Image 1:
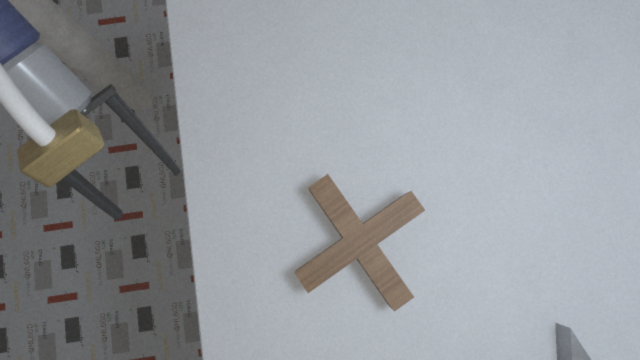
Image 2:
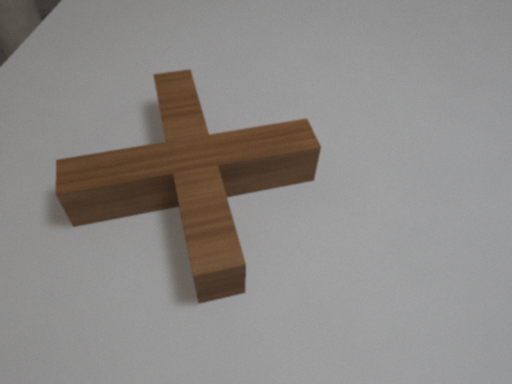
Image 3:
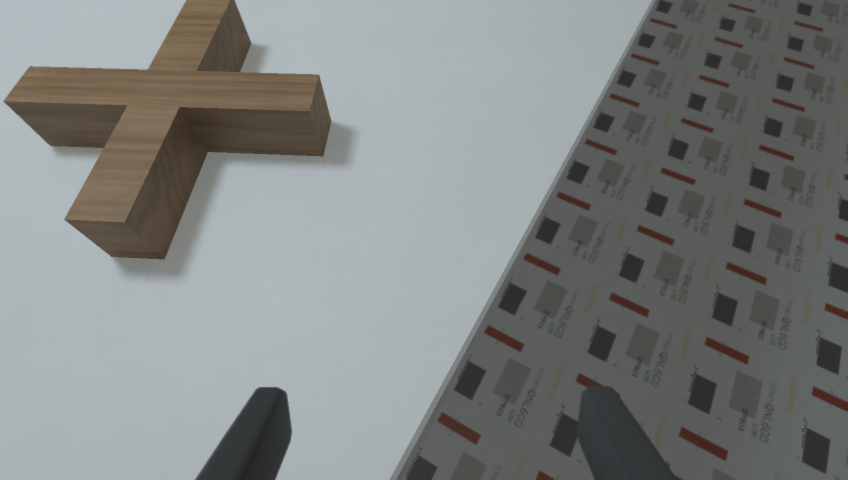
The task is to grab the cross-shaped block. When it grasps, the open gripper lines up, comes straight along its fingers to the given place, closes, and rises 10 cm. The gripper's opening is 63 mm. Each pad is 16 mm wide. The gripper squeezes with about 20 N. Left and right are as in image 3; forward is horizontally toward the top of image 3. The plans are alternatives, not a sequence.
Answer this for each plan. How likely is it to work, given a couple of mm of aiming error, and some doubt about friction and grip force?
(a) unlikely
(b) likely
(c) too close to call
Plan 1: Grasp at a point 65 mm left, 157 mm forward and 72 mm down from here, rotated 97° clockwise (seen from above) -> b
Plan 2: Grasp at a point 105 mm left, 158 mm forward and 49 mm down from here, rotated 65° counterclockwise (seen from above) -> a
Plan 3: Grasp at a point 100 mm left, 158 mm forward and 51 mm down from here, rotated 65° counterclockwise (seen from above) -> c
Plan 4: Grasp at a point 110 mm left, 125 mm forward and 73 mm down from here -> a
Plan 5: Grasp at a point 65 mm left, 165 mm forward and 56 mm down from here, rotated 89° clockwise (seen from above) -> b
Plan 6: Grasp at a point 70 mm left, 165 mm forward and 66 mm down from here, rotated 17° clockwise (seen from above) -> a
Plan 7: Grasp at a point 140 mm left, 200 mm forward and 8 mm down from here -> a
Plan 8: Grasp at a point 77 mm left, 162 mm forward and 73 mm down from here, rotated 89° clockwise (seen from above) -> b
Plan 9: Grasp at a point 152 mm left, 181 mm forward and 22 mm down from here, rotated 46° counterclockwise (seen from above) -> a
